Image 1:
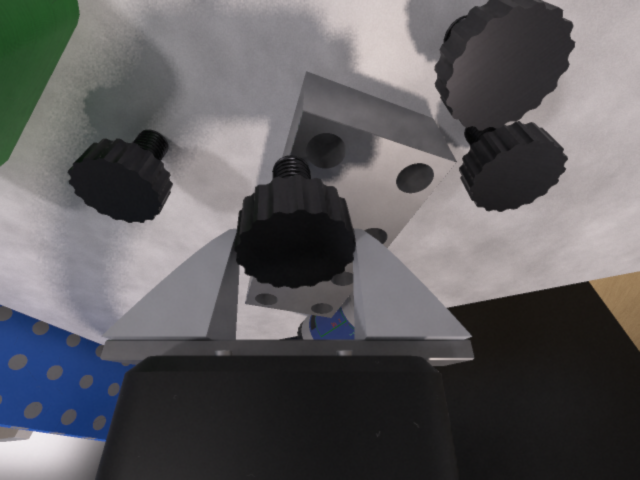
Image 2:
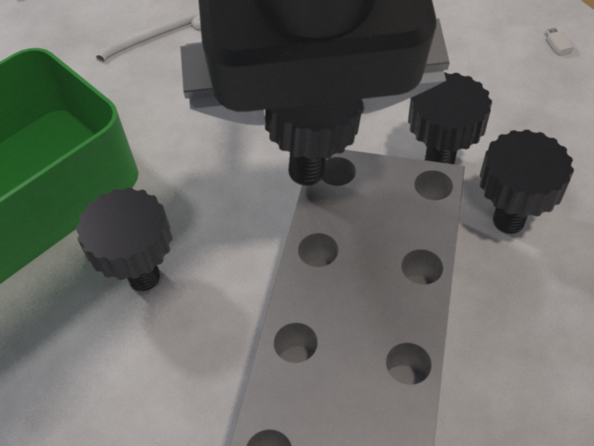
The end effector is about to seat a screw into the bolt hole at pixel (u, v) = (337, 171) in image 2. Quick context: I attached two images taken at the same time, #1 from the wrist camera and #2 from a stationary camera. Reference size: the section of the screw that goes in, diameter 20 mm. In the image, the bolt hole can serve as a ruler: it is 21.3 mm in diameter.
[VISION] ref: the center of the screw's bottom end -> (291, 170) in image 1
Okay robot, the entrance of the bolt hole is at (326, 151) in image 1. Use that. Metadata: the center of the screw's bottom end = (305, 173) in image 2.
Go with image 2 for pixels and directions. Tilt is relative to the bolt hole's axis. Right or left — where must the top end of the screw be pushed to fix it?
It must be pushed to the left.
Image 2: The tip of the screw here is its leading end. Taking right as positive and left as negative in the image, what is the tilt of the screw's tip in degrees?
-6°
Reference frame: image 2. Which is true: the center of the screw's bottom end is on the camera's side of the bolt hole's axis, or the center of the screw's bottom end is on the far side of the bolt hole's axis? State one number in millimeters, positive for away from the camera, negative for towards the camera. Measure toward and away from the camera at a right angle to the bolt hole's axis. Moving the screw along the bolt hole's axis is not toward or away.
-8.0
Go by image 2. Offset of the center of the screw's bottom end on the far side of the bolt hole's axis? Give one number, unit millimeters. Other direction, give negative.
-8.0
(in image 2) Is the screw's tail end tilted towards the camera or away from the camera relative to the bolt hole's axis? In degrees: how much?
Away, 1 degree
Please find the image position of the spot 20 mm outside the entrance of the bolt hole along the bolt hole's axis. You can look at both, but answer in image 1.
(326, 174)
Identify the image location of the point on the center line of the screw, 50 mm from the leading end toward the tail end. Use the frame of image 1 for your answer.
(296, 241)
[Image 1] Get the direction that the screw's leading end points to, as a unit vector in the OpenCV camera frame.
[-0.11, -0.74, 0.67]
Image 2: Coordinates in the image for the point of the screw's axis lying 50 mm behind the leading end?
(313, 106)
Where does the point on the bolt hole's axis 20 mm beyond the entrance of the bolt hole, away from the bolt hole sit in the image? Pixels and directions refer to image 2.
(337, 147)
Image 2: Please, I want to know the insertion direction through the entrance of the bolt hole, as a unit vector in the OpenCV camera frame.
[0.04, 0.58, 0.81]
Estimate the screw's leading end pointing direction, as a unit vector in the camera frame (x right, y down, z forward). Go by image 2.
[-0.06, 0.60, 0.80]
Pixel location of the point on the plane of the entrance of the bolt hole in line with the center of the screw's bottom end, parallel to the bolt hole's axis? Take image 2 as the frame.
(306, 183)
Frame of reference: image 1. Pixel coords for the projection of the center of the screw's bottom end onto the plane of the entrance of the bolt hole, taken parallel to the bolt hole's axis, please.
(292, 161)
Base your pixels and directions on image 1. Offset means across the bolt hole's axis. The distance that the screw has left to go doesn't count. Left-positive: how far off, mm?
17.9 mm
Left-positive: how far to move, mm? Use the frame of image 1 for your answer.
-17.9 mm
